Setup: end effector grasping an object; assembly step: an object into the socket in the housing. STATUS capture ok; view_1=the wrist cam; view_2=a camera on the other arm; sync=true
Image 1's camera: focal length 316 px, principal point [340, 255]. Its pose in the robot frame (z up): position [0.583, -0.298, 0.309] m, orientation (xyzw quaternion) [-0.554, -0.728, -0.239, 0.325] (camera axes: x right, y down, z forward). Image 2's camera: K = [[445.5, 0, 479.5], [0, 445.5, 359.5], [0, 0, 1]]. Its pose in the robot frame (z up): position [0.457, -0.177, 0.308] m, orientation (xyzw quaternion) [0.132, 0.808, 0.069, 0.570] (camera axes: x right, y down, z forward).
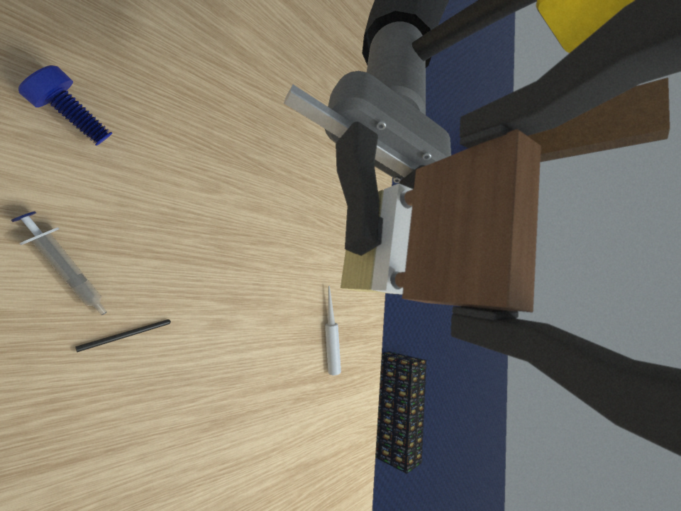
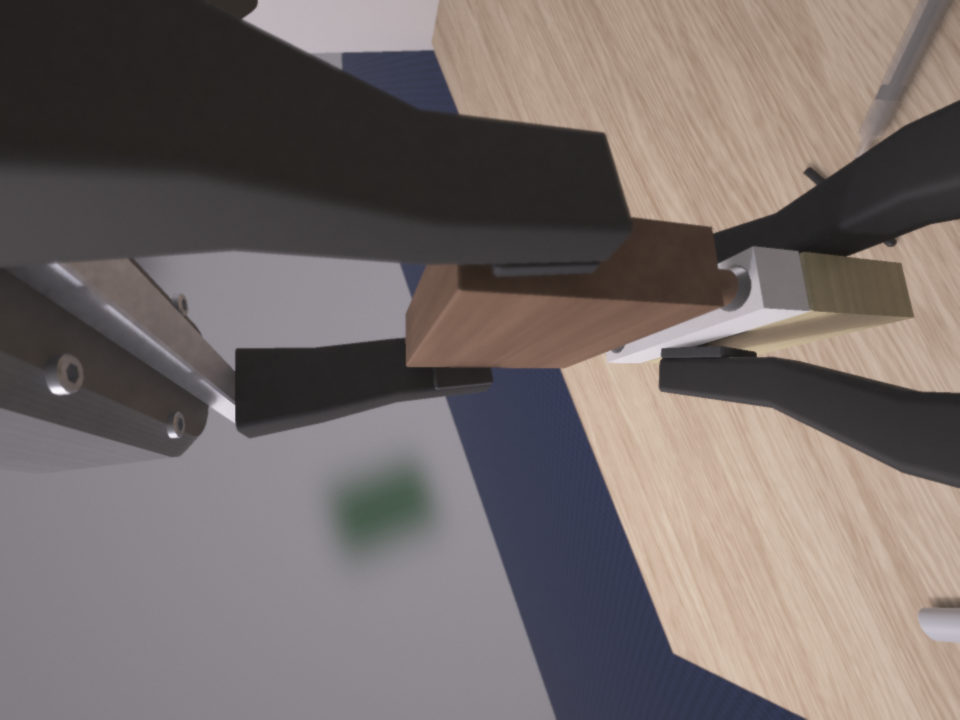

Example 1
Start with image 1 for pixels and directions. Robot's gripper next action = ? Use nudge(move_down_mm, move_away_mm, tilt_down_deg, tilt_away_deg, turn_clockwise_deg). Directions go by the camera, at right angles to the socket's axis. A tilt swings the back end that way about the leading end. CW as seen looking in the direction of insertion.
nudge(0.0, 0.0, 0, 0, 0)
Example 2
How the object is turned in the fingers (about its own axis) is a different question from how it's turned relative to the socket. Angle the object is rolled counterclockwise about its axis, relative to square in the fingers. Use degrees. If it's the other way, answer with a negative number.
-7
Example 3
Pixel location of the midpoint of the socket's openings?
[402, 238]
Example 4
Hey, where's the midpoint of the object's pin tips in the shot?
[404, 238]
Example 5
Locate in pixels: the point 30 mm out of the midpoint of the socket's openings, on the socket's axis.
[456, 230]
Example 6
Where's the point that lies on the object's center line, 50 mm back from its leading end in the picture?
[511, 222]
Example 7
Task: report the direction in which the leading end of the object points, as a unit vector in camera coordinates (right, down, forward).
[-0.52, 0.06, 0.85]
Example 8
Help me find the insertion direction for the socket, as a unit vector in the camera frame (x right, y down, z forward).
[-0.52, 0.06, 0.85]
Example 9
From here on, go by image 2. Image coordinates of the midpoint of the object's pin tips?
[658, 317]
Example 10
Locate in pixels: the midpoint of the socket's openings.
[664, 317]
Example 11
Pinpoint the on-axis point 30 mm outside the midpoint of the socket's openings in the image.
[545, 311]
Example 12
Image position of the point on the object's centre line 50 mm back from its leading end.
[446, 306]
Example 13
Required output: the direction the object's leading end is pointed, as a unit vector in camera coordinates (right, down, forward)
[0.96, 0.01, 0.29]
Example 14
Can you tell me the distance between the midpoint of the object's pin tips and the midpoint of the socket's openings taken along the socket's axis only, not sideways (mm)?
1 mm
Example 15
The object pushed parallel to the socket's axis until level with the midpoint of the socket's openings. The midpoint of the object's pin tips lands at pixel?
[664, 317]
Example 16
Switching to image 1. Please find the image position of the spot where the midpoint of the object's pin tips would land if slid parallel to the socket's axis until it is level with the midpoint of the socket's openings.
[402, 238]
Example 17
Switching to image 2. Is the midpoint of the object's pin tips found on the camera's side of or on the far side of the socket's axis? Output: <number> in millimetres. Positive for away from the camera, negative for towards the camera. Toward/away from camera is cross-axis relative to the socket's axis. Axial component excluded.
0
